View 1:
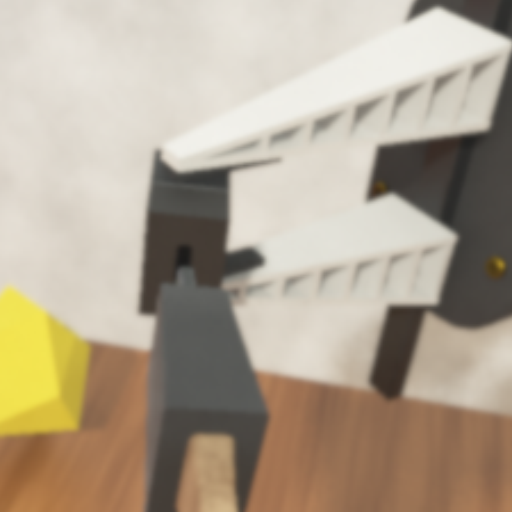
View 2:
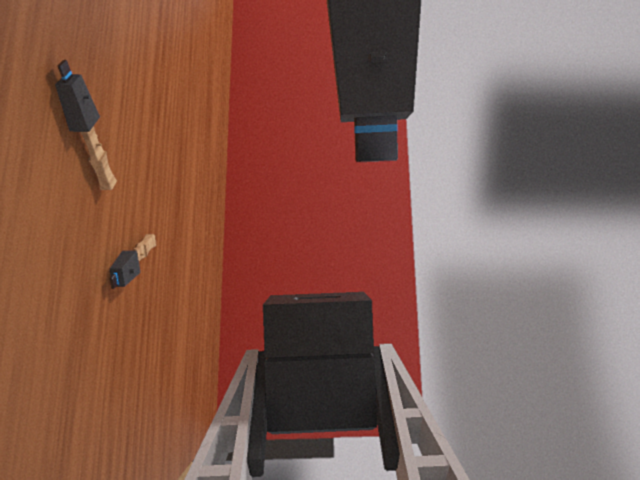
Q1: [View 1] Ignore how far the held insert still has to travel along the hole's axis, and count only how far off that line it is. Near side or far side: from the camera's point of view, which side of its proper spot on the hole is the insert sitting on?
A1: Near side
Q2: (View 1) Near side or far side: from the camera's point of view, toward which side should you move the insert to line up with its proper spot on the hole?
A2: Far side
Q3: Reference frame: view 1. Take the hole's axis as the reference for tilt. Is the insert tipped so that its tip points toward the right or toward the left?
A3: Its tip points toward the left.
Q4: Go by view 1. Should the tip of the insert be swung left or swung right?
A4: It should be swung right.
